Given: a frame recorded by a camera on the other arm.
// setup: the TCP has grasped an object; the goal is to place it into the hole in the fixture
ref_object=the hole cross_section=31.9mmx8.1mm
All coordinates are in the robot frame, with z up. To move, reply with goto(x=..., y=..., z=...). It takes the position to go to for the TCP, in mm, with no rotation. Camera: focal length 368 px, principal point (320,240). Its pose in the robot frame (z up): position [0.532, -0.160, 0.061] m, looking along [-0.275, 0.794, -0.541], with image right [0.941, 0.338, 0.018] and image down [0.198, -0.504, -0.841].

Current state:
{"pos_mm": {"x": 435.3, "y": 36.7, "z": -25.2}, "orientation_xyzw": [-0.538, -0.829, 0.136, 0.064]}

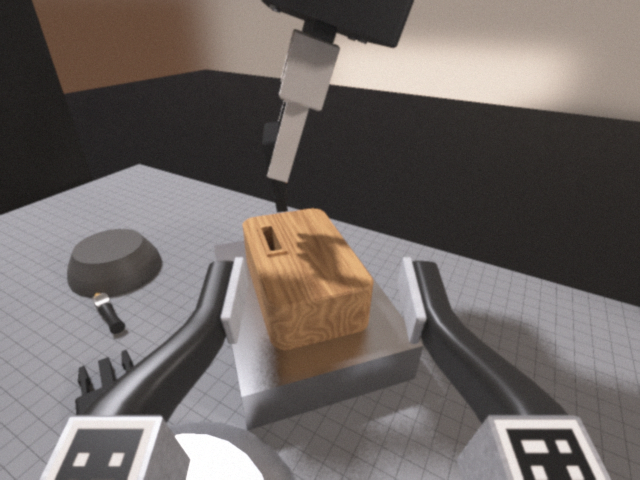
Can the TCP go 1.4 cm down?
goto(x=435.3, y=36.7, z=-39.2)
